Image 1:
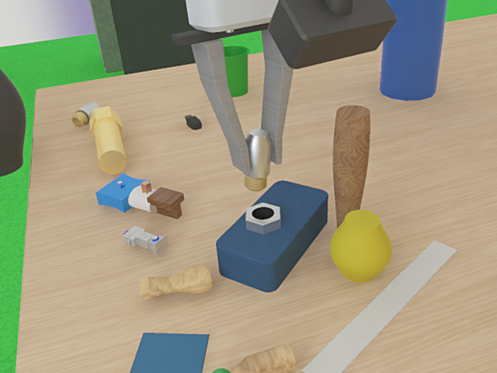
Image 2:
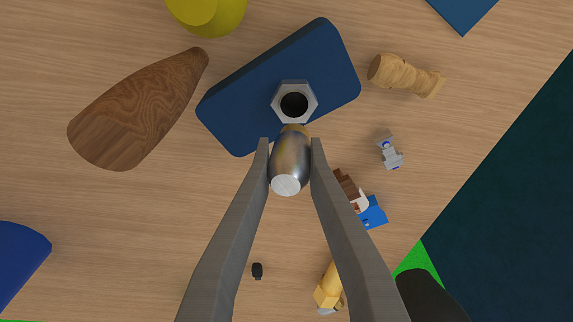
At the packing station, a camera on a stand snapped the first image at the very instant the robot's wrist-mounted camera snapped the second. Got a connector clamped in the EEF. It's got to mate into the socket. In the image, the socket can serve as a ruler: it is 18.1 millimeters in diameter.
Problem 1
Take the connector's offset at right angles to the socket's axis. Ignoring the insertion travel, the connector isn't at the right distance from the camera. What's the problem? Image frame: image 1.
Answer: It's too far from the camera.

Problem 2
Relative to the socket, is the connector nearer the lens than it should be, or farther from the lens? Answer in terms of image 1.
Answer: Farther

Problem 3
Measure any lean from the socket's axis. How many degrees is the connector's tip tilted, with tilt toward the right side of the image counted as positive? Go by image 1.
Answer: -6°

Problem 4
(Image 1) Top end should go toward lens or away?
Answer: toward

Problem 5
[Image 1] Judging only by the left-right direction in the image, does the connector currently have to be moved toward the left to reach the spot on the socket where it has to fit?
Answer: No
